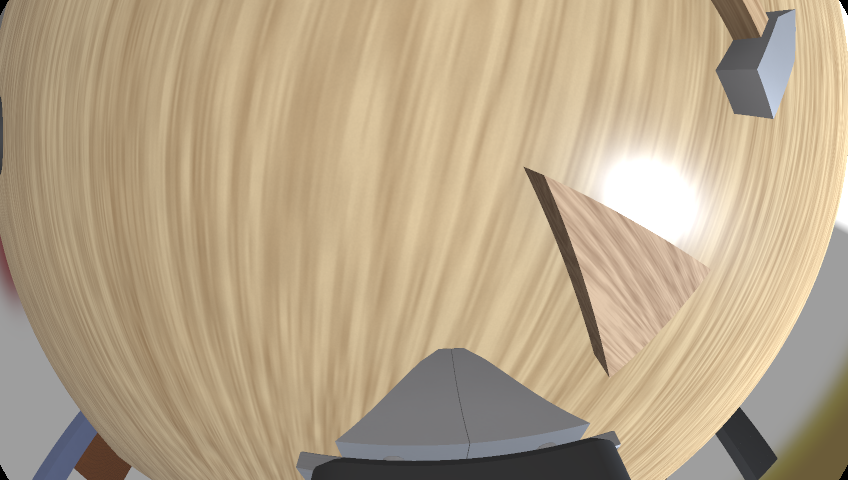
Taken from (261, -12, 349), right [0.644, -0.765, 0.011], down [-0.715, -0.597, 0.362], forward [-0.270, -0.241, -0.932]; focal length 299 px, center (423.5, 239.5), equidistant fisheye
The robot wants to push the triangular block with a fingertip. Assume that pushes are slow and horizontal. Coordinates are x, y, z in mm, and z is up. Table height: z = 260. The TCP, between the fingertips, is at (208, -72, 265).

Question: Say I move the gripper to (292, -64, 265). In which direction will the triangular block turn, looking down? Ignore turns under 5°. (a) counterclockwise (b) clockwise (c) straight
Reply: b

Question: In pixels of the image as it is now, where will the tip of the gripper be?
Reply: (605, 173)

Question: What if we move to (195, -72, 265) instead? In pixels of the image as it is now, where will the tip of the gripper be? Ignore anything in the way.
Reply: (428, 370)

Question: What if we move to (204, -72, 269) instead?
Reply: (443, 366)
